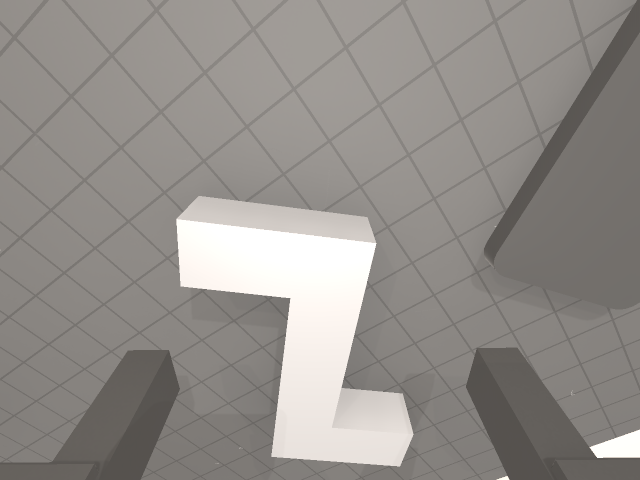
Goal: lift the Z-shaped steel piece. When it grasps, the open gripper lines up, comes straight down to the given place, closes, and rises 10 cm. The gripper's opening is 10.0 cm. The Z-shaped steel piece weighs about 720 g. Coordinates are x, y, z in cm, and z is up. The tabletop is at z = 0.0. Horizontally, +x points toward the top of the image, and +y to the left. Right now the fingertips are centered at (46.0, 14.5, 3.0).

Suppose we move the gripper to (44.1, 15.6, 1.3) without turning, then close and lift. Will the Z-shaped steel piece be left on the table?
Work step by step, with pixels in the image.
Open fingertips: (173, 370) and (417, 368)
Their height above the table: 1.3 cm
Way in: clear.
The fingers overlap it by 0.7 cm from their tips.
Width at the pads: 2.6 cm
Once gripped, the pads press on it about 5° from head-on.
Weight: about 720 g
Center of mass: (313, 350), 0.7 cm horizontally from the middle of where it's gripped
The pads can hold that.
Answer: No.

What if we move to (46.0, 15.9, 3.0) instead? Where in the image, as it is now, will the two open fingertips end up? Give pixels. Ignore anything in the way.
(132, 368) and (427, 366)

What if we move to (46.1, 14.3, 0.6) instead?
(203, 318) and (451, 316)

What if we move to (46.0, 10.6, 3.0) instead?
(289, 367) and (582, 365)

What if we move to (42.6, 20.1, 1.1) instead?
(77, 390) and (306, 388)

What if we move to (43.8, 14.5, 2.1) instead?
(194, 390) and (449, 388)
